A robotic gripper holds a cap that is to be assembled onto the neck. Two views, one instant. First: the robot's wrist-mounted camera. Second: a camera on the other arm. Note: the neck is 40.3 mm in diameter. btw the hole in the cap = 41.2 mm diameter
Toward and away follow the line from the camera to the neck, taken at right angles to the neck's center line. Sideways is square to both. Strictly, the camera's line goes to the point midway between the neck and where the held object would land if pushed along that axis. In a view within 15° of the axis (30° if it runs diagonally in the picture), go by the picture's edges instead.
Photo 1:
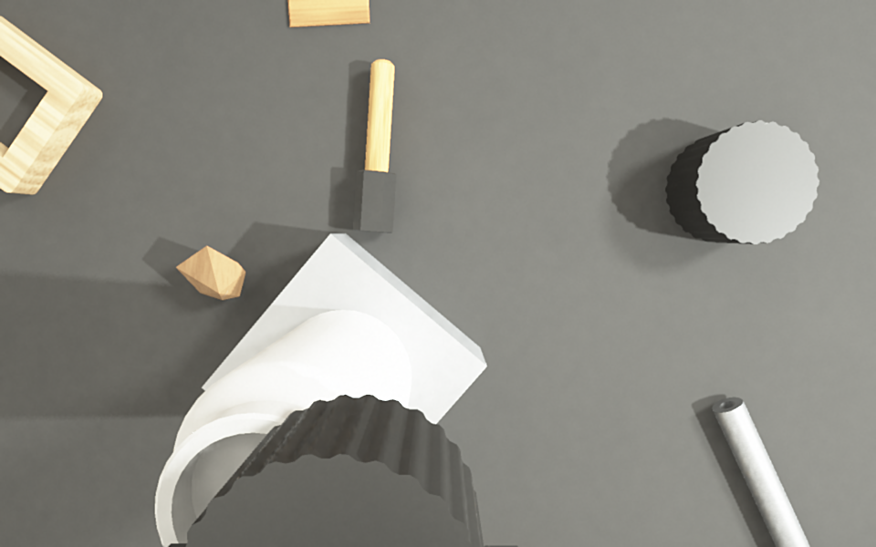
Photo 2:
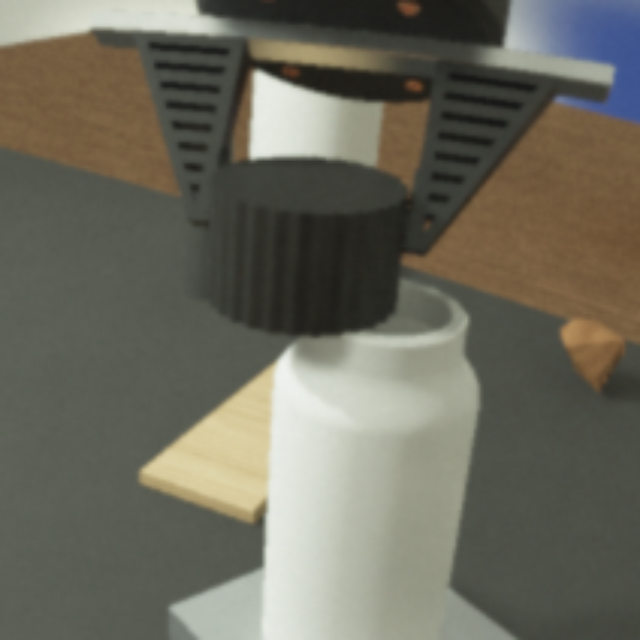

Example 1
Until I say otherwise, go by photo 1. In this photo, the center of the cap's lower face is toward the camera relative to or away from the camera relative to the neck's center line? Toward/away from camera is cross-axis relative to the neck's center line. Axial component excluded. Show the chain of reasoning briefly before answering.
Photo 1: leading end at (358, 509), neck at (254, 513)
Photo 2: leading end at (301, 296), neck at (385, 307)
Let g be the gap along the axis, d the offset away from photo 1's camera, and s the offset to the right in photo 1
s ≈ 18.2 mm
In photo 1 it looks -10.2 mm out along the axis: 0.53 g + 0.84 d - 0.12 s = -10.2
In photo 2 it looks 0.6 mm out along the axis: 0.92 g + 0.34 d + 0.21 s = 0.6
Solving: g = 0.0 mm, d = -9.6 mm
So: toward
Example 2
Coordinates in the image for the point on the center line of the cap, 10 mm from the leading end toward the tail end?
(350, 536)
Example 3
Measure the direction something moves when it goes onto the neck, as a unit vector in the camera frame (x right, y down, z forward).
[0.00, -0.08, 1.00]
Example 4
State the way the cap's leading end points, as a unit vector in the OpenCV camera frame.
[0.00, -0.08, 1.00]
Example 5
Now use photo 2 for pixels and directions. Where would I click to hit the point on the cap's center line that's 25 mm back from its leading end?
(308, 199)
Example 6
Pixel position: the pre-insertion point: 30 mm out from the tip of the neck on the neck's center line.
(398, 189)
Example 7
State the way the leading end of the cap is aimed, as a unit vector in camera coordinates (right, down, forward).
[-0.09, 0.85, 0.52]
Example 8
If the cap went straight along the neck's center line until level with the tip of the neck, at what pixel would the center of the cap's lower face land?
(301, 297)
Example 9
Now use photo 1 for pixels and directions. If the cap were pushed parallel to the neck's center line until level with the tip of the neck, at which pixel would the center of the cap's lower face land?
(358, 508)
